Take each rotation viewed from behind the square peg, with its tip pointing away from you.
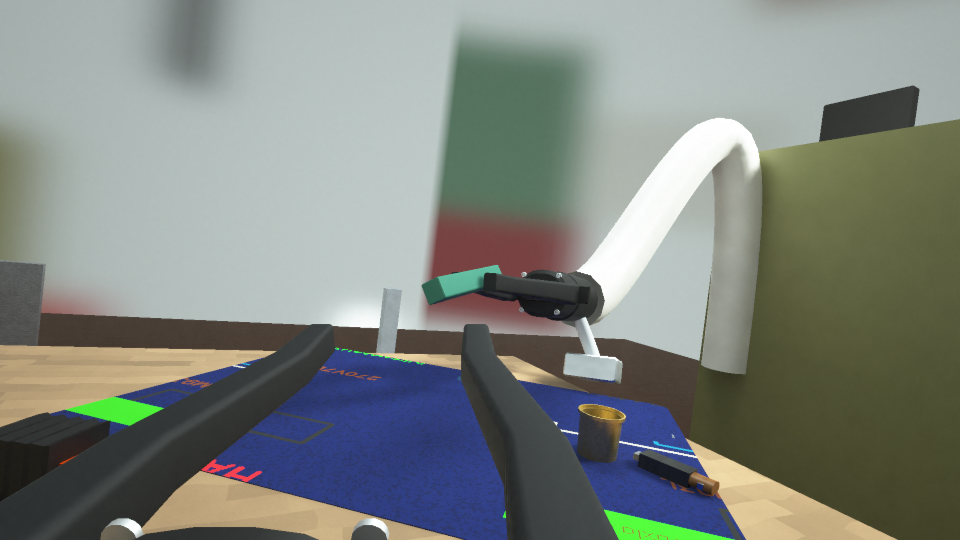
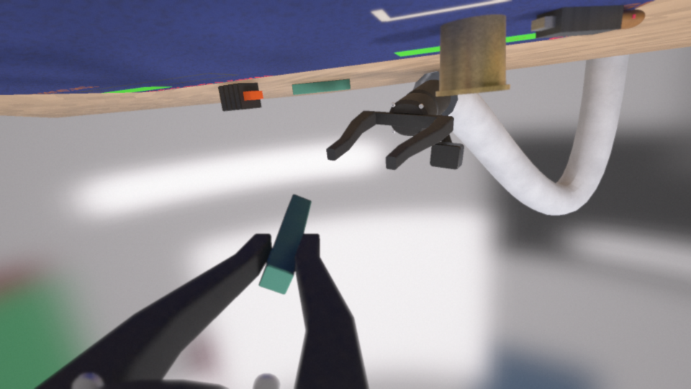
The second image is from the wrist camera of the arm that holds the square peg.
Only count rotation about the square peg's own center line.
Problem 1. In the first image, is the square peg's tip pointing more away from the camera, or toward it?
Toward

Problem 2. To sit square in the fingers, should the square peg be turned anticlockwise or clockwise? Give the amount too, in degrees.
Anticlockwise, 24°

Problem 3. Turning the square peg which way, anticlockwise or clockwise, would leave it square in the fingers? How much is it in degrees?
Anticlockwise, 24°
